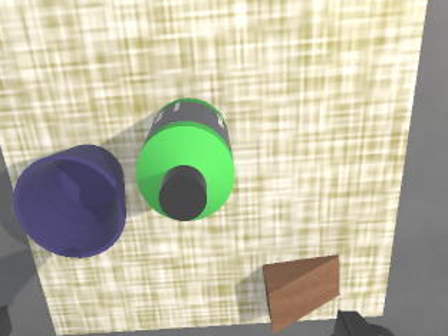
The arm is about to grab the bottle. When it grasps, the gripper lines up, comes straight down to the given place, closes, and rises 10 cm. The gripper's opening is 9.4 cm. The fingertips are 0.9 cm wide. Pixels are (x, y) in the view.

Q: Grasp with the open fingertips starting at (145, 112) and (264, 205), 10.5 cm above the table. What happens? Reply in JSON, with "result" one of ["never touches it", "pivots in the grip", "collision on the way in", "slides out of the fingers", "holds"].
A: {"result": "slides out of the fingers"}
